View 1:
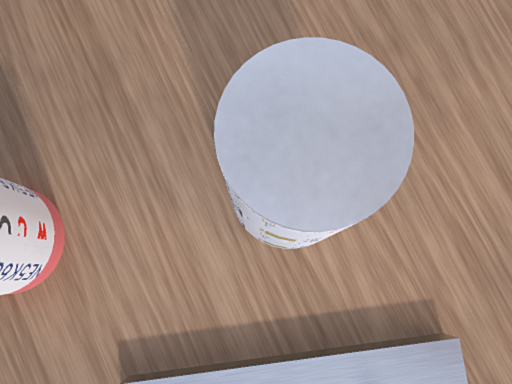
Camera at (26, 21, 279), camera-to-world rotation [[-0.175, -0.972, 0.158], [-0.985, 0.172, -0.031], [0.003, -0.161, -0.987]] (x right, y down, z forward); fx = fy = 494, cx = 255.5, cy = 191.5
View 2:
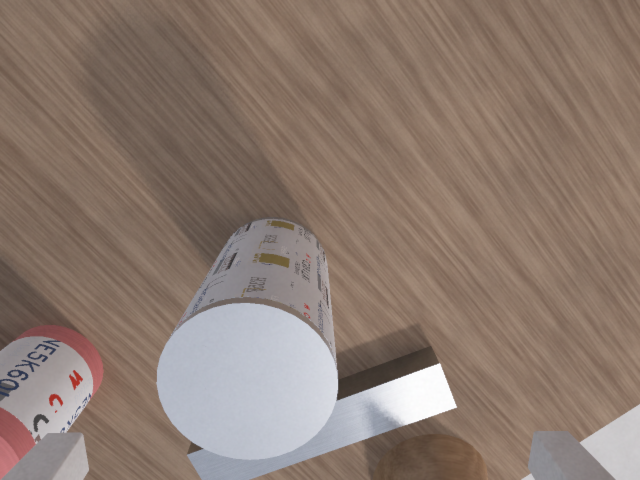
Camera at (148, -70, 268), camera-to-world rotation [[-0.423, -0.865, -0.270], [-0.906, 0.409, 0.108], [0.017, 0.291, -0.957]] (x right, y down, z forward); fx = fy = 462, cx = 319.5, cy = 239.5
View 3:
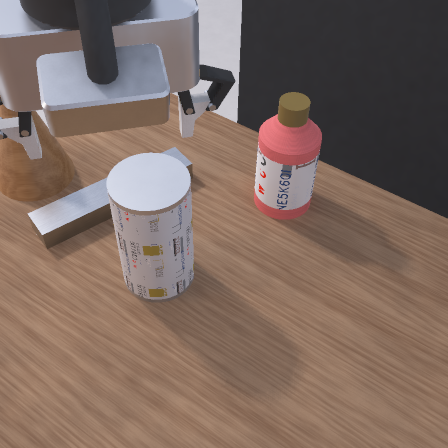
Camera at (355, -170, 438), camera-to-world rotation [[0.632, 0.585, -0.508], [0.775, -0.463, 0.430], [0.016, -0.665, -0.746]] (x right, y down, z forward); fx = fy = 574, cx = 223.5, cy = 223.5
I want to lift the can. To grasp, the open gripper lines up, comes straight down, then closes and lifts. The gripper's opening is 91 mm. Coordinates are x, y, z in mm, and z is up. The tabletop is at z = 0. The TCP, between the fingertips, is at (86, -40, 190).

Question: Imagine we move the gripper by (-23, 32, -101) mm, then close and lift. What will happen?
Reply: It's held firmly, and lifts cleanly.

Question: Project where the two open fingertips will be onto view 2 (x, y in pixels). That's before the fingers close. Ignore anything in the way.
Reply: (162, 348) and (372, 348)

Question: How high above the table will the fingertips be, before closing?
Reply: 89 mm

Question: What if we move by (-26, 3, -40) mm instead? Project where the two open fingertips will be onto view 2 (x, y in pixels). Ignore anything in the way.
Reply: (187, 424) and (487, 423)

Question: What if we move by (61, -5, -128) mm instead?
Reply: (155, 126) and (365, 128)

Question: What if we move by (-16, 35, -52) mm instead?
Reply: (96, 412) and (373, 411)
